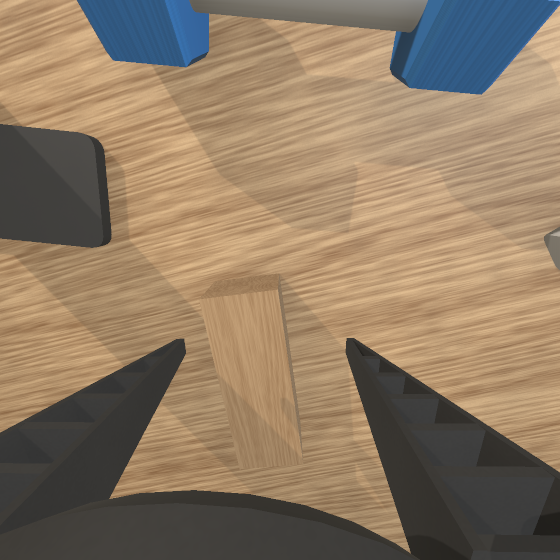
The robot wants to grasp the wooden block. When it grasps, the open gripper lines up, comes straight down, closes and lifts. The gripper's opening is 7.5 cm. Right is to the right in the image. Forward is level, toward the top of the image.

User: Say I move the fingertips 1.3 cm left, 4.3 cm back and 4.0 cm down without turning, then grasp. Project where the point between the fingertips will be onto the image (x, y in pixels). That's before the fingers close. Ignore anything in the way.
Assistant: [251, 370]

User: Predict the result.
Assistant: It's held firmly, and lifts cleanly.

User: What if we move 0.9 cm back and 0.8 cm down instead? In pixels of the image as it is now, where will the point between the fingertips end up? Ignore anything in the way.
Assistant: [266, 353]

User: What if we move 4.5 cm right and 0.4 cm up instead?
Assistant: [364, 350]
